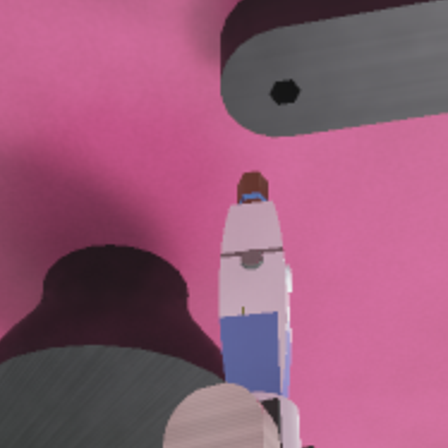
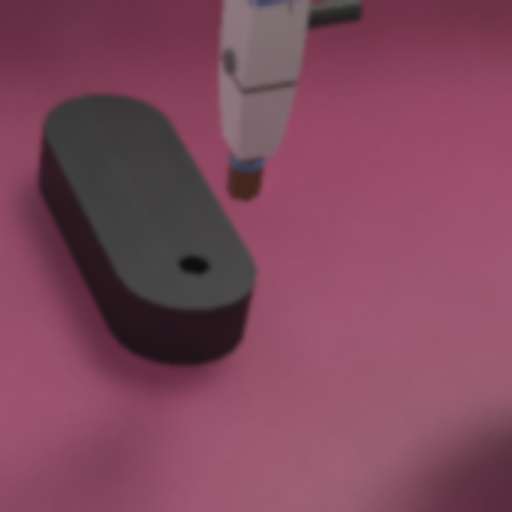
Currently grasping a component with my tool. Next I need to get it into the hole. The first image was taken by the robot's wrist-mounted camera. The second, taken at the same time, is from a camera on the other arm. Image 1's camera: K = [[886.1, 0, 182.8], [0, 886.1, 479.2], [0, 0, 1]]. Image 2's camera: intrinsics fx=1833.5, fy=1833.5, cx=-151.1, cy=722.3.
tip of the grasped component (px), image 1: [252, 181]
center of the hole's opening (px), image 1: [285, 92]
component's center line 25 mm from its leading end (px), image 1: [256, 353]
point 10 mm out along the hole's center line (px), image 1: [288, 154]
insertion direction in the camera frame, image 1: [0.01, -0.89, 0.45]
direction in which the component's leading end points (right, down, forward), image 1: [0.02, -0.86, 0.51]
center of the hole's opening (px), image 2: [194, 265]
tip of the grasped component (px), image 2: [242, 192]
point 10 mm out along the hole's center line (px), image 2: [209, 184]
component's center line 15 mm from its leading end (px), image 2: [259, 57]
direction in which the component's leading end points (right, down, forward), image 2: [0.06, 0.63, 0.77]
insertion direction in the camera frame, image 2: [-0.01, 0.65, 0.76]
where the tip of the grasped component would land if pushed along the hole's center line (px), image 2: [223, 287]
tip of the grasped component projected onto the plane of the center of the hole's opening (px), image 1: [250, 110]
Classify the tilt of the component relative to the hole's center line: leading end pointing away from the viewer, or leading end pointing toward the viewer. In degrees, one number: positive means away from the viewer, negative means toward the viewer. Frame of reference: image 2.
+2
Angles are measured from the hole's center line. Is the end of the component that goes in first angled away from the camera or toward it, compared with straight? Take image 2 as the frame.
away
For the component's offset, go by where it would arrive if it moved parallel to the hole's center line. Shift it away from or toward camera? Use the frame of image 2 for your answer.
Away
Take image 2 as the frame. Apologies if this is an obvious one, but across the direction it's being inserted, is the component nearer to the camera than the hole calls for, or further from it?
nearer
